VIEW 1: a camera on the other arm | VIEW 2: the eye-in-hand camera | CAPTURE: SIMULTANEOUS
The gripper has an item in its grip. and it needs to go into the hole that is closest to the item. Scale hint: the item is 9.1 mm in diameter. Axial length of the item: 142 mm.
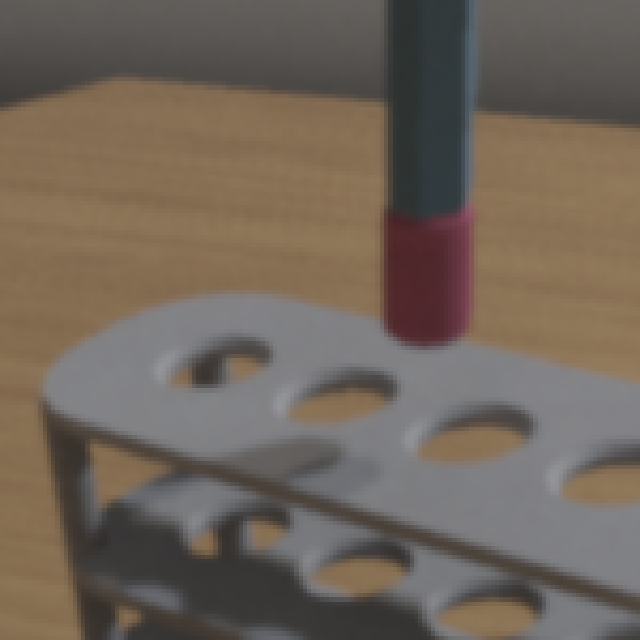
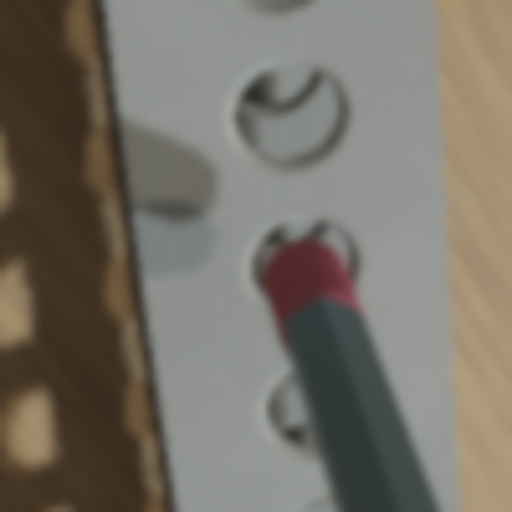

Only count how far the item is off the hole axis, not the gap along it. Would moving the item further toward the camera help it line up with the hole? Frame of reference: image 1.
Yes

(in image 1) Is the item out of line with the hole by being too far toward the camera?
No

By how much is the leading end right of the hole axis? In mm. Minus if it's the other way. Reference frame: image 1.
-4

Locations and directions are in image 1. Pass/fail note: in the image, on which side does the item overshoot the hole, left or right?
Left

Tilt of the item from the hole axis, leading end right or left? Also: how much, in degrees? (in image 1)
left, 4.9°

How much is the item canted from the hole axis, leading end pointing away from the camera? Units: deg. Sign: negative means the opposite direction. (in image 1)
2.1
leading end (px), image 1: [427, 333]
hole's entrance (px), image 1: [469, 432]
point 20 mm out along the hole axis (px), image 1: [456, 249]
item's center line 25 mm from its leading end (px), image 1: [430, 93]
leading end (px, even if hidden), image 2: [302, 272]
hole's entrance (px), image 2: [301, 268]
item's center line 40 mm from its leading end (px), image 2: [371, 467]
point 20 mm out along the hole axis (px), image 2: [324, 338]
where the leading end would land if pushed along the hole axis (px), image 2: [291, 237]
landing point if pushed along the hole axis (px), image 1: [434, 427]
